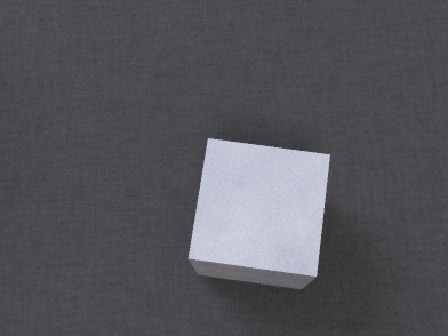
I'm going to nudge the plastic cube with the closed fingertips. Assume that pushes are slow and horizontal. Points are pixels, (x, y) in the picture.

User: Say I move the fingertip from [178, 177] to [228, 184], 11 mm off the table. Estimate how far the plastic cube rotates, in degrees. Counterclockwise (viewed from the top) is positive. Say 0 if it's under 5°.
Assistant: -12

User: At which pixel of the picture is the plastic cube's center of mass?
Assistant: [258, 219]

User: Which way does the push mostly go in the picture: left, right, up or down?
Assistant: right
